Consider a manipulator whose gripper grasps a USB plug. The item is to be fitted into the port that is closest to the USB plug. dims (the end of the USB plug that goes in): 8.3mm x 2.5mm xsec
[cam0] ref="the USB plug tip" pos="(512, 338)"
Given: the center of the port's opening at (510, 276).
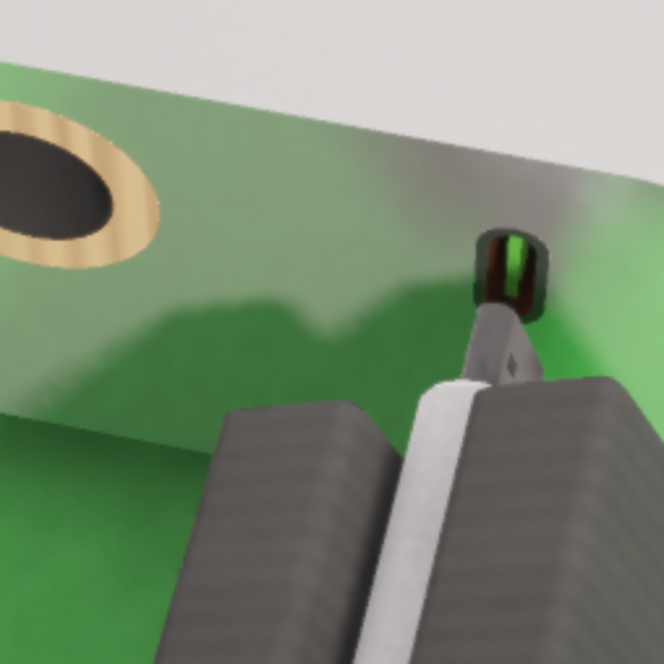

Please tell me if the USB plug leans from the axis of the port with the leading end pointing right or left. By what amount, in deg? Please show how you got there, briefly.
Leading end at (512, 338)
10 mm back along its center line: (479, 474)
If it were straight, that would be at (479, 474)
The difference has a component of 0.0 px left
At about 16.63 px/mm, that's 0.0 / 16.63 = 0.0 mm
Its back end leans asin(0.0 / 10) = 0° that way
Answer: 0°
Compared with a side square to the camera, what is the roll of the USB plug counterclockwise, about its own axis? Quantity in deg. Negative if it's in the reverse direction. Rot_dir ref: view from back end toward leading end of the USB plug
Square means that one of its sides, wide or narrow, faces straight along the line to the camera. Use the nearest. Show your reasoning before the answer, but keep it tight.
Across its leading end, its midline runs from (493, 338) to (531, 338)
Square to the camera, that would run from (492, 334) to (531, 343)
So it's rolled about 25° counterclockwise
Answer: 25
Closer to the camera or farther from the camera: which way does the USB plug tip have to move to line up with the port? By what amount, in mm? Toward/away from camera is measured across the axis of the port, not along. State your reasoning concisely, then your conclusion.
Leading end at (512, 338), port at (510, 276)
Gap along the axis ≈ 2.6 mm
Pushed straight in, it lands at (520, 304)
Its miss has a component of 24.8 px farther from the camera
Scale that way ≈ 8.93 px/mm
Offset = 24.8 / 8.93 = 2.8 mm
Answer: closer, 2.8 mm
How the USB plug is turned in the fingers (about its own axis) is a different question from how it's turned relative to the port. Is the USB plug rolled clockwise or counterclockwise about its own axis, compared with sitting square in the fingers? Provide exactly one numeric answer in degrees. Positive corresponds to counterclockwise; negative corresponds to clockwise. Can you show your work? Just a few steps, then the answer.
Across its leading end, its midline runs from (493, 338) to (531, 338)
Square in the fingers, that would run from (494, 340) to (530, 336)
So it's rolled about 8° clockwise
Answer: -8
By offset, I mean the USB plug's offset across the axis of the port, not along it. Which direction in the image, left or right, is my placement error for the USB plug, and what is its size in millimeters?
Right, 1.0 mm
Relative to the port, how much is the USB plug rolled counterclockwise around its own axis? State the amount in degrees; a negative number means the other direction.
20
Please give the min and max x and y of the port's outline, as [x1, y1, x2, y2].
[485, 235, 536, 316]
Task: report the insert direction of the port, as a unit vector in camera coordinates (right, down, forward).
[0.21, -0.82, 0.54]
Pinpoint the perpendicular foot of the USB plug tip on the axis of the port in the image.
(502, 311)
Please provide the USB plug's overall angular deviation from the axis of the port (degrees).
0°
